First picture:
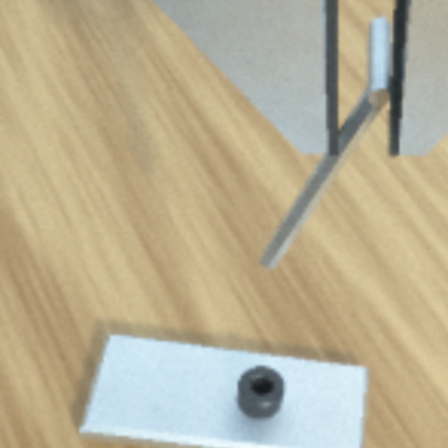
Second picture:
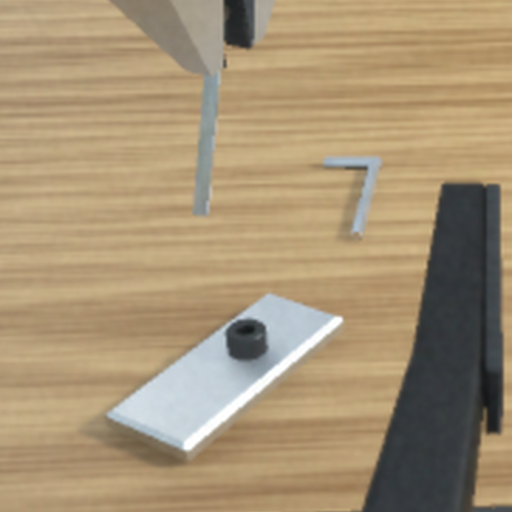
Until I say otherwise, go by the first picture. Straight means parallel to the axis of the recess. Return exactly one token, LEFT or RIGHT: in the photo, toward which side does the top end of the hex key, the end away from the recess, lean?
RIGHT
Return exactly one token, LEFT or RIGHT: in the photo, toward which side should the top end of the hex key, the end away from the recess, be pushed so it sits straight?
LEFT
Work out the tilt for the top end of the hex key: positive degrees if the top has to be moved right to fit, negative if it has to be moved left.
-17°
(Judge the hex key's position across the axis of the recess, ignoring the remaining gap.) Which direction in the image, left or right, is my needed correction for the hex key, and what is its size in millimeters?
Right, 1.8 mm
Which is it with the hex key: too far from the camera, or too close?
Too far from the camera, 6.2 mm.
